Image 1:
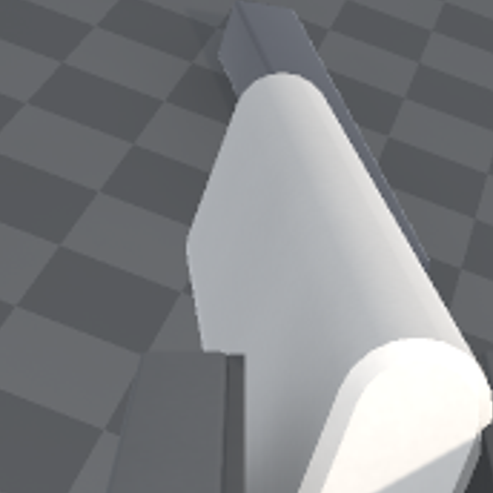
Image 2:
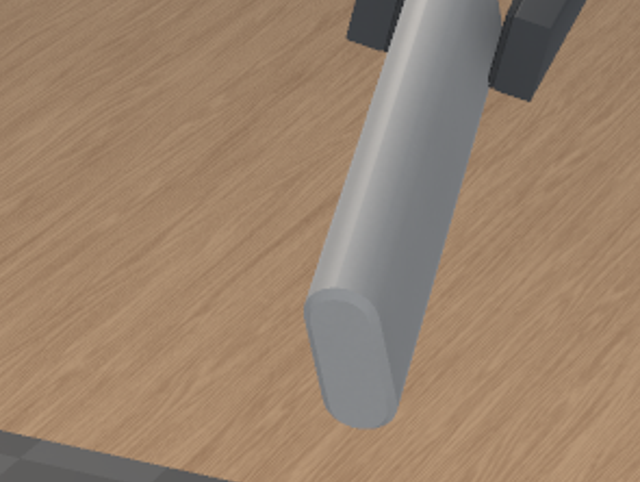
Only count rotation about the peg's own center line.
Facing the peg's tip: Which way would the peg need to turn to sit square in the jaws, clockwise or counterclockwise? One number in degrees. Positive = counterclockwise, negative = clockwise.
-20
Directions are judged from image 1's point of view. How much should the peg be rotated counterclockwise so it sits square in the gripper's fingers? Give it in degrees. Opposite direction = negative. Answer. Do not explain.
20
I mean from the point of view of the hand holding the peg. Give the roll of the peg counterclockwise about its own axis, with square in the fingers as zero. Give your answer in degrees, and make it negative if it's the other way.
-20
